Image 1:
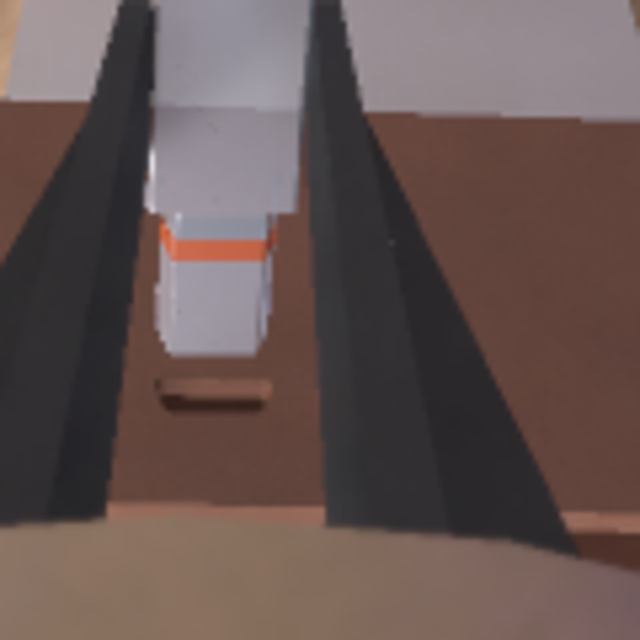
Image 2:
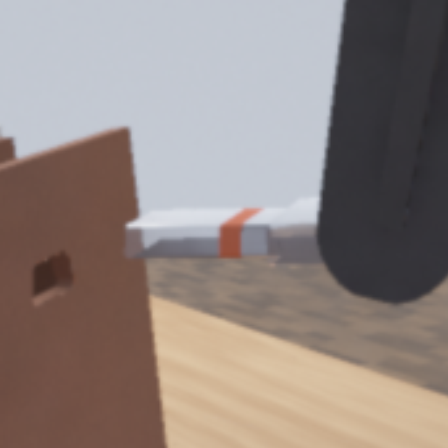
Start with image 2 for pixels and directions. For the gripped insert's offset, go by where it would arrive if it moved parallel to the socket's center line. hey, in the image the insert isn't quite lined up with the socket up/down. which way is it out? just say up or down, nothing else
up
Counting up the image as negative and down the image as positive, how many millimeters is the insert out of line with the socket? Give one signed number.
-5 mm
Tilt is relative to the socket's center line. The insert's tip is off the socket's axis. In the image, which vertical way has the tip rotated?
Up
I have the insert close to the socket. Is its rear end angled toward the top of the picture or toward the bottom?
Bottom
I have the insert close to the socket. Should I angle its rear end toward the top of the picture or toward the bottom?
Top
